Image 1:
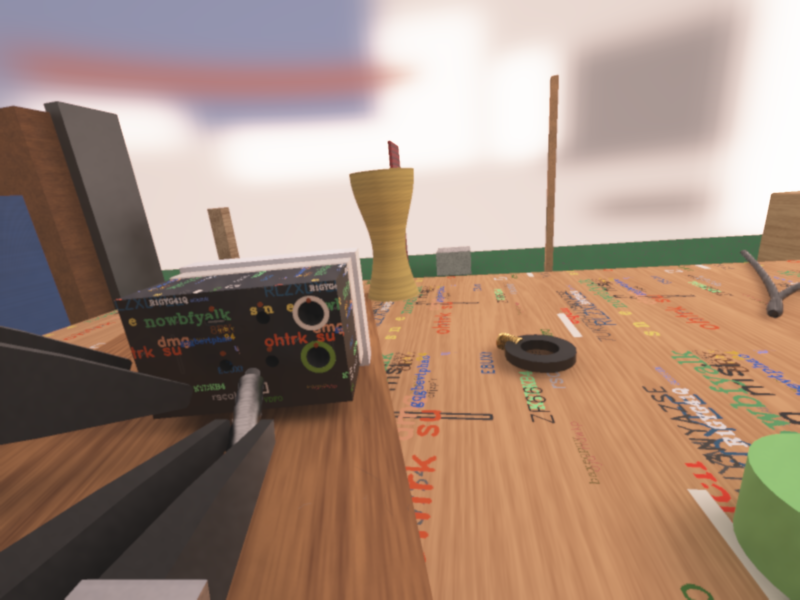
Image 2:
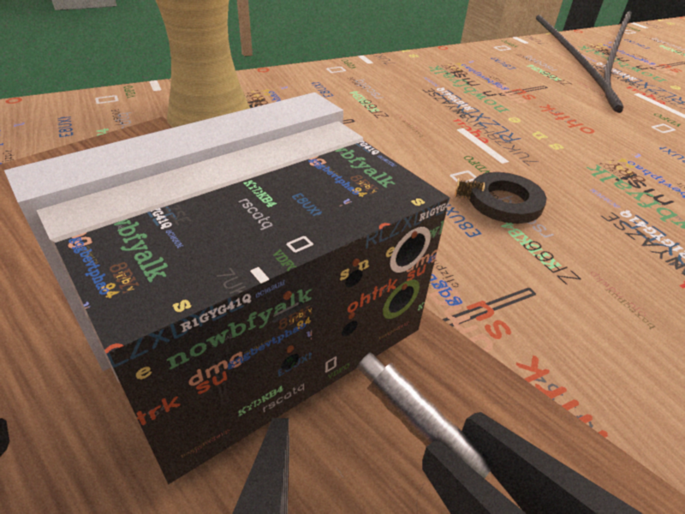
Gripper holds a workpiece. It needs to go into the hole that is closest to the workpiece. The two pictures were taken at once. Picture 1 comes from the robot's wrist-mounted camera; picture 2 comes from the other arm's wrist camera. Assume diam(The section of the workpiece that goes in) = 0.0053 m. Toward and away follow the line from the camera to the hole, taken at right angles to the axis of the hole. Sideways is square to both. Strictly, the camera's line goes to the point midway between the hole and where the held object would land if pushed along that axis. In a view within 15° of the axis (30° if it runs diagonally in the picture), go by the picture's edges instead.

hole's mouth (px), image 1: (272, 361)
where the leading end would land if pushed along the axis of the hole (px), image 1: (262, 360)
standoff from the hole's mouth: 0.011 m
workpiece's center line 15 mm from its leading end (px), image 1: (248, 402)
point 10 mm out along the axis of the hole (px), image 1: (263, 372)
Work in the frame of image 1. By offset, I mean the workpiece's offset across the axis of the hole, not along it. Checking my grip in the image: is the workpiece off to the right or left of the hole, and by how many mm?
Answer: Left, 3 mm
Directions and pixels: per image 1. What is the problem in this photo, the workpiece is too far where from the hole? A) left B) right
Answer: A
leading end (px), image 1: (252, 372)
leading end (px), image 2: (363, 359)
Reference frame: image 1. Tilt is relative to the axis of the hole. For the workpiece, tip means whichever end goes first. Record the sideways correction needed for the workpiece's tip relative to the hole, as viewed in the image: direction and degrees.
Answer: Right, 20°
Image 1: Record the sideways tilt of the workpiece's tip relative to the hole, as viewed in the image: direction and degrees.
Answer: Left, 20°
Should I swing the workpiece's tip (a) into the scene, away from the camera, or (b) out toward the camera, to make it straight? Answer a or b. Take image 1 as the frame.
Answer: a
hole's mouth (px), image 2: (349, 328)
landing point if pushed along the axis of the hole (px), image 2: (338, 333)
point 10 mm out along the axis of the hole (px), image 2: (372, 352)
